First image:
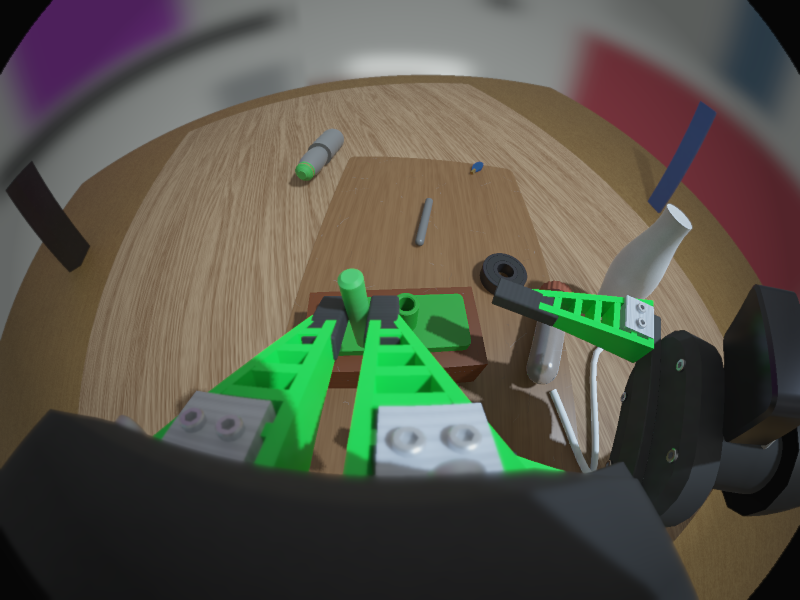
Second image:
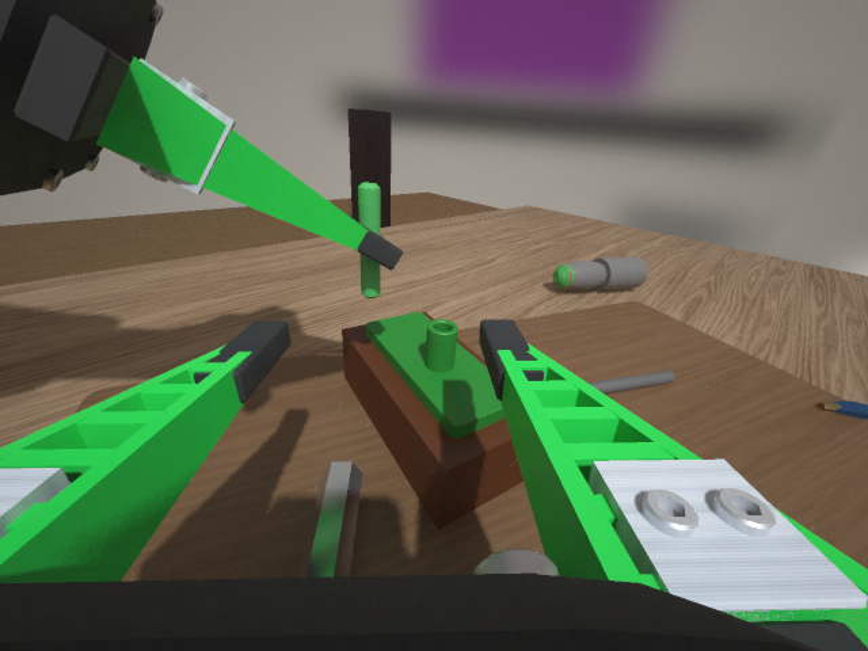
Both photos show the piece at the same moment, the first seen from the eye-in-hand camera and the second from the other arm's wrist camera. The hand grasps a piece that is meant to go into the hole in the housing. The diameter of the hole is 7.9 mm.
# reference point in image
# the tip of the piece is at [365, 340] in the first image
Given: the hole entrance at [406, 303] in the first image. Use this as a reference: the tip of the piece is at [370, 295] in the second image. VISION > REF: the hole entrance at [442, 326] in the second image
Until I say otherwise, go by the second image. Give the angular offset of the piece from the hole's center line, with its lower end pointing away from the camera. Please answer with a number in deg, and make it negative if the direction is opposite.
-1

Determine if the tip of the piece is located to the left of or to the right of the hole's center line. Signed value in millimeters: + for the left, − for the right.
29.4

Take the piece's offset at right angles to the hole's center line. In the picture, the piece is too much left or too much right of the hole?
Too much left

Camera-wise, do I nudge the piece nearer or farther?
nearer

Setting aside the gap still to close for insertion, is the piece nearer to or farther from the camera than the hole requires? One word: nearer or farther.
farther
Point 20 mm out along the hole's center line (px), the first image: [407, 277]
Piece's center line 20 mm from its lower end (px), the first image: [359, 315]
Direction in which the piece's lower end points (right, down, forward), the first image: [0.01, 0.55, 0.83]
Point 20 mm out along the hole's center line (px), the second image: [447, 280]
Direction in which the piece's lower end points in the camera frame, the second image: [-0.07, 0.88, 0.46]
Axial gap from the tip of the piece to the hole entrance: 10.0 mm
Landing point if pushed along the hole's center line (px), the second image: [371, 317]
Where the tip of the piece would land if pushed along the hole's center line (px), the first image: [367, 350]

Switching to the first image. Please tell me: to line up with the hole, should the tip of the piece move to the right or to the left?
Right
